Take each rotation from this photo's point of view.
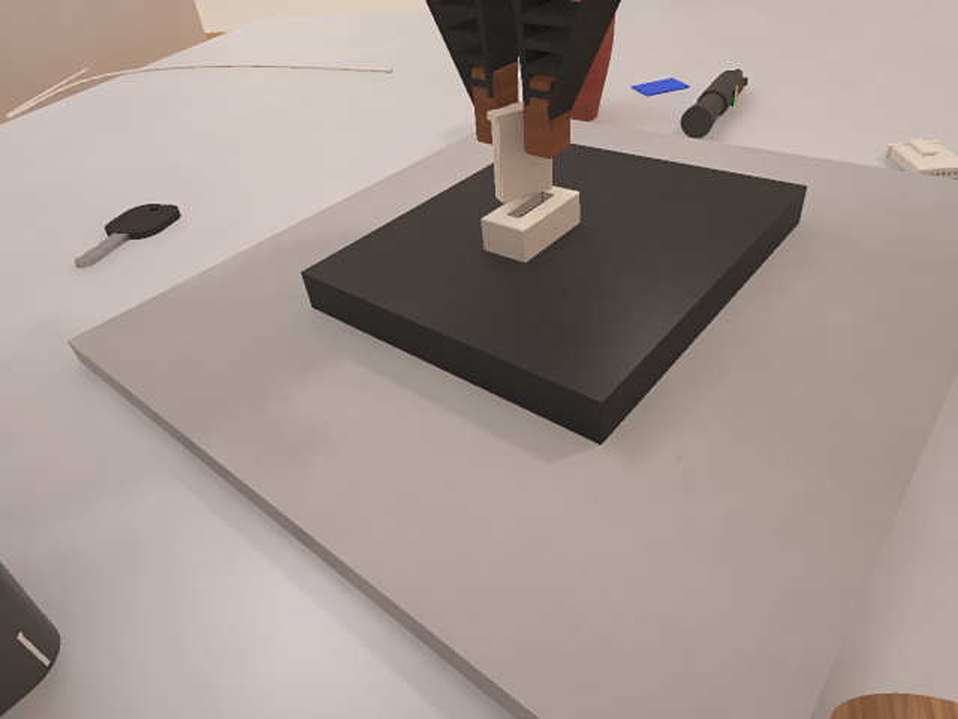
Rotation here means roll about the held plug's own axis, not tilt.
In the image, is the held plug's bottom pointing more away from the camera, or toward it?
Away
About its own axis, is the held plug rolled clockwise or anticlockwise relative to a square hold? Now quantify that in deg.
22.6° clockwise
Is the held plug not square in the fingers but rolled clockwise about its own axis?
Yes
